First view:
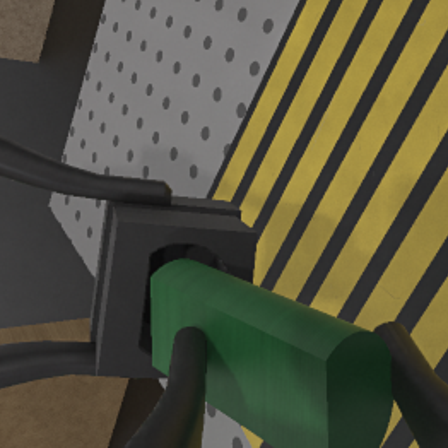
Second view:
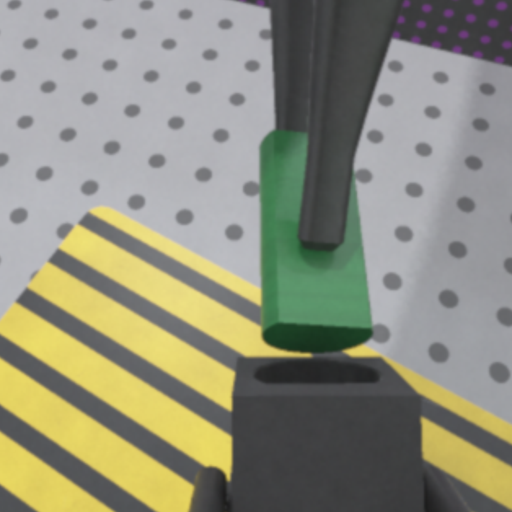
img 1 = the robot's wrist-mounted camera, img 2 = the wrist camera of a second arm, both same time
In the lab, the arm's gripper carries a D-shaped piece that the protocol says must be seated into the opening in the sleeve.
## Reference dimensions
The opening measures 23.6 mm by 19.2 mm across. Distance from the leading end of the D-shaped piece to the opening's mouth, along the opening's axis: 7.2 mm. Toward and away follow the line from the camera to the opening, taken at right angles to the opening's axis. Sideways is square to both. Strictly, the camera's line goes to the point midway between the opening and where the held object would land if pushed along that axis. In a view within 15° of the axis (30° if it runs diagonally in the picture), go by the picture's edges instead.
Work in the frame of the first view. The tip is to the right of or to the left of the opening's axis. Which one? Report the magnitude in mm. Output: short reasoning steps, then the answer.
Tip at (176, 312), opening at (180, 301)
Gap along the axis ≈ 7.2 mm
Pushed straight in, it lands at (171, 301)
Its miss has a component of 8.0 px to the left
Scale that way ≈ 4.88 px/mm
Offset = 8.0 / 4.88 = 1.6 mm
Answer: left, 1.6 mm
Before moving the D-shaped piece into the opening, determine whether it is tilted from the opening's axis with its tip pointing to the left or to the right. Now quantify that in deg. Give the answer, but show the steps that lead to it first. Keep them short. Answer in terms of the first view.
Tip at (176, 312)
30 mm back along its center line: (285, 370)
If it were straight, that would be at (201, 376)
The difference has a component of 81.6 px to the right
At about 6.5 px/mm, that's 81.6 / 6.5 = 12.6 mm
Its rear end leans asin(12.6 / 30) = 25° that way, so its tip points to the left
Answer: left, 25°
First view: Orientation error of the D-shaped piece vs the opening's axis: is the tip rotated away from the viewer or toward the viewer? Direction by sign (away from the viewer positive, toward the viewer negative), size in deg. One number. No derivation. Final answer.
-16
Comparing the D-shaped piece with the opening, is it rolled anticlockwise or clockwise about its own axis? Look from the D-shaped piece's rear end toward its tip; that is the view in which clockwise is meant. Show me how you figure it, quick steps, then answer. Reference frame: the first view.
Across its tip, its midline runs from (174, 260) to (177, 364)
Matched to the opening, that would run from (182, 259) to (169, 367)
So it's rolled about 10° anticlockwise
Answer: anticlockwise
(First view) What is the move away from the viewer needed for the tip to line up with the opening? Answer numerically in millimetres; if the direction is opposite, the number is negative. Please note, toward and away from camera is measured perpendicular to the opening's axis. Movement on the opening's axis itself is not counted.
0.9
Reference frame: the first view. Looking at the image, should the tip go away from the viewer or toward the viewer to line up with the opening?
away
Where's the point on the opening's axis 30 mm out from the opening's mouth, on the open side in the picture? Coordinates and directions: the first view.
(205, 357)
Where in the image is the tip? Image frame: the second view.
(316, 336)
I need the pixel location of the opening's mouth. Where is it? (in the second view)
(316, 373)
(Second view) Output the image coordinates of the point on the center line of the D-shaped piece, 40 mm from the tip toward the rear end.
(305, 162)
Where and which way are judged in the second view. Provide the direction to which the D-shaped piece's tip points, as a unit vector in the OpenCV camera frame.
[0.00, 0.84, -0.54]
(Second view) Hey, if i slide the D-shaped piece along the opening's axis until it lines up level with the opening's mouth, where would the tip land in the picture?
(317, 375)
